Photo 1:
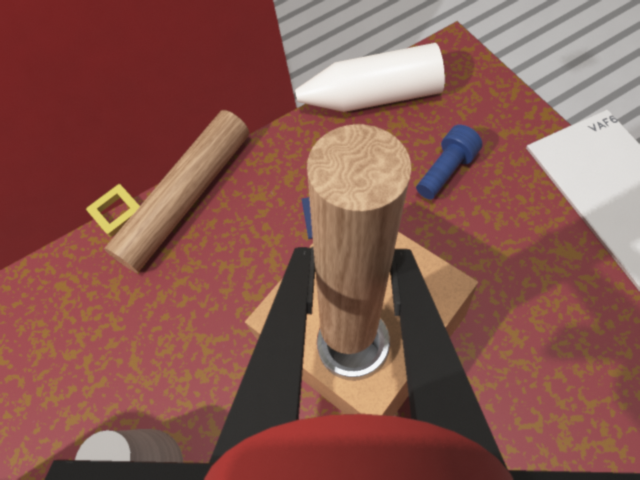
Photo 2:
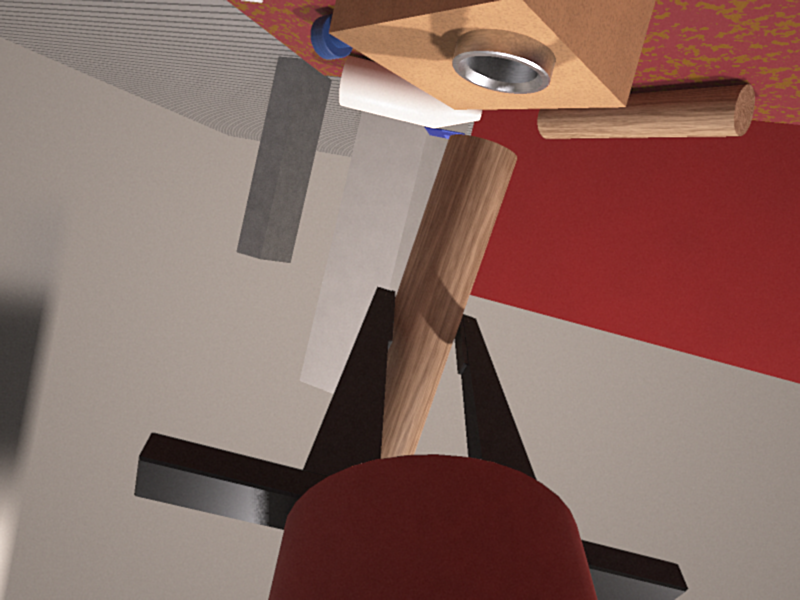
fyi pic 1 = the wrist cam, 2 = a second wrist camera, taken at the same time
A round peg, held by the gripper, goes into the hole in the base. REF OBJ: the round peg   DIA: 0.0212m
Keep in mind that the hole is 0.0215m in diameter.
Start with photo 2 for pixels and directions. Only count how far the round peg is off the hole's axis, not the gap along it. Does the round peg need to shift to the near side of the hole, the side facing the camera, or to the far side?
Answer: far
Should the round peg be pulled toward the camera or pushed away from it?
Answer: pushed
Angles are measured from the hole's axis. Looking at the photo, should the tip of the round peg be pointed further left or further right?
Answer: It should be pointed further left.
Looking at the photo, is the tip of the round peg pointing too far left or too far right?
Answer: It's pointing too far right.
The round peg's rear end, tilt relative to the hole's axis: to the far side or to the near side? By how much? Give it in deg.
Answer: near side, 1°
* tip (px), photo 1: [348, 325]
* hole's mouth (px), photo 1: [352, 340]
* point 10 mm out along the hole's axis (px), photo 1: [351, 332]
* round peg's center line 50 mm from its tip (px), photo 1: [352, 270]
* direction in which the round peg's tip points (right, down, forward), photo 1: [0.02, 0.45, 0.89]
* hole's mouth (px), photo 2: [499, 75]
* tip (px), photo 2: [482, 148]
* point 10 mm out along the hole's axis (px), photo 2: [491, 108]
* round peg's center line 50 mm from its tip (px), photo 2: [428, 306]
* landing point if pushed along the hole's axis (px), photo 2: [501, 74]
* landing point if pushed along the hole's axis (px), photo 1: [352, 343]
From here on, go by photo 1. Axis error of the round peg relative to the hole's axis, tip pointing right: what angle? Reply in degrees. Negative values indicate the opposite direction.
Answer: -5
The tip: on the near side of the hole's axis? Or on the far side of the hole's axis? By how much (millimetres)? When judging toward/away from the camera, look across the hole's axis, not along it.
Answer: near side, 1 mm
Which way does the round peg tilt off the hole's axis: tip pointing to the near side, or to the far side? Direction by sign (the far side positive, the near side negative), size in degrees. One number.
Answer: 1
